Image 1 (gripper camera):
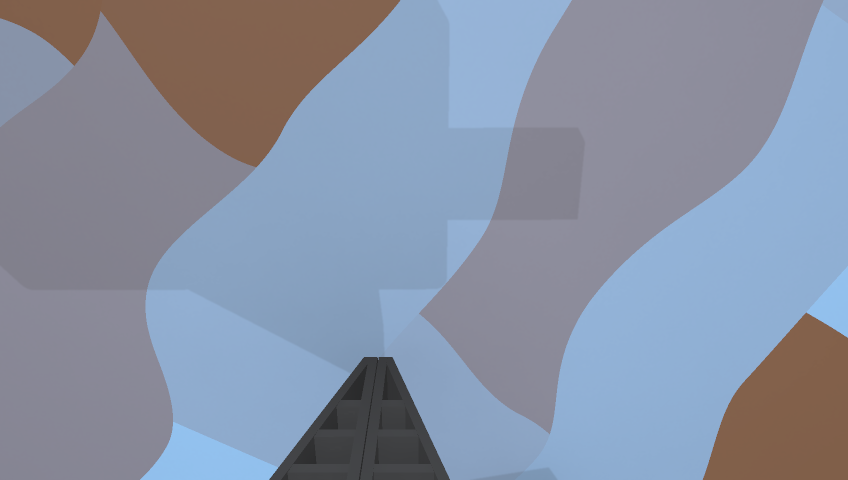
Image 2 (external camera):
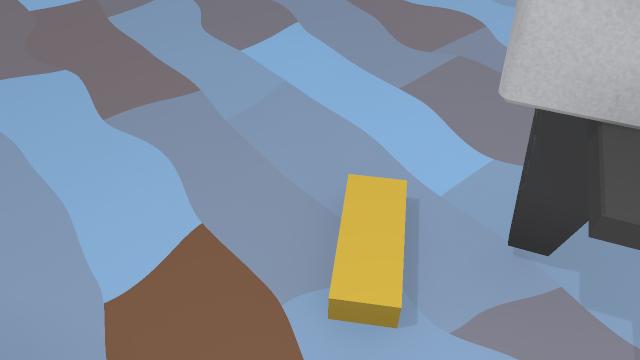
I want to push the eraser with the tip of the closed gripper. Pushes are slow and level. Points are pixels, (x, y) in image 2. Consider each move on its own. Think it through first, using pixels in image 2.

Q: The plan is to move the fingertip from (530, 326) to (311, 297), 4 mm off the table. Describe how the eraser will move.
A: Center of mass: (370, 244)
Looking along the push, its line passes 22 mm left of the center of mass.
Pushing on the left turns it clockwise.
Answer: It slides, and turns clockwise by about 50° (seen from above).

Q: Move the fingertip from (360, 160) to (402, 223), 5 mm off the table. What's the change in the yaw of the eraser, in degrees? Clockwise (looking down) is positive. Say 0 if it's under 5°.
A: Center of mass: (370, 244)
Looking along the push, its line passes 15 mm left of the center of mass.
Pushing on the left turns it clockwise.
Answer: 21

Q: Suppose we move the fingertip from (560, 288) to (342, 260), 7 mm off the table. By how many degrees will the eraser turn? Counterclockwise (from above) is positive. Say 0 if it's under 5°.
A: Center of mass: (370, 244)
Looking along the push, its line passes 9 mm left of the center of mass.
Pushing on the left turns it clockwise.
Answer: -46

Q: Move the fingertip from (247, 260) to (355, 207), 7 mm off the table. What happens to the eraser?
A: Center of mass: (370, 244)
Looking along the push, its line passes 15 mm left of the center of mass.
Pushing on the left turns it clockwise.
Answer: It slides, and turns clockwise by about 20° (seen from above).

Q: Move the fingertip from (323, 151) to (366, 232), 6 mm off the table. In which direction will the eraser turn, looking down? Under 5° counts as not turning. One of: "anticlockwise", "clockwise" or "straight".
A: Center of mass: (370, 244)
The line of the push goes through the center of mass.
The fingertip meets that side 31° from head-on, so it slides along it, and the force ends up left of the center of mass.
That turns it clockwise.
Answer: clockwise
